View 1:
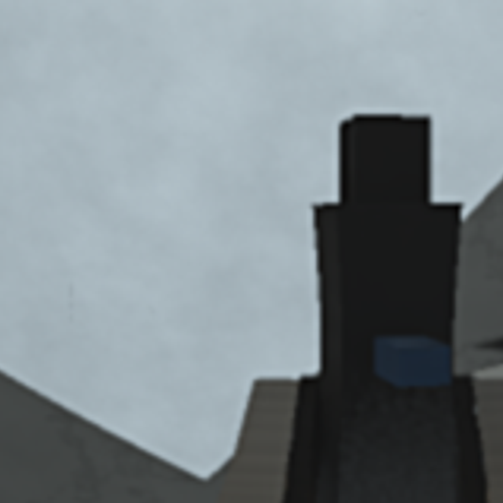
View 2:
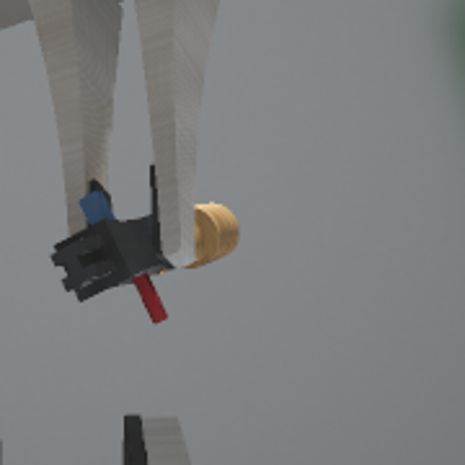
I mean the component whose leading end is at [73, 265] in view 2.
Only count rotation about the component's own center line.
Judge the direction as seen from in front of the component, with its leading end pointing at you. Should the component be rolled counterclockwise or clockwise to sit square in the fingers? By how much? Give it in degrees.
Clockwise, 14°

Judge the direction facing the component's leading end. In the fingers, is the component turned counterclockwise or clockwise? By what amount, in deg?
Counterclockwise, 14°
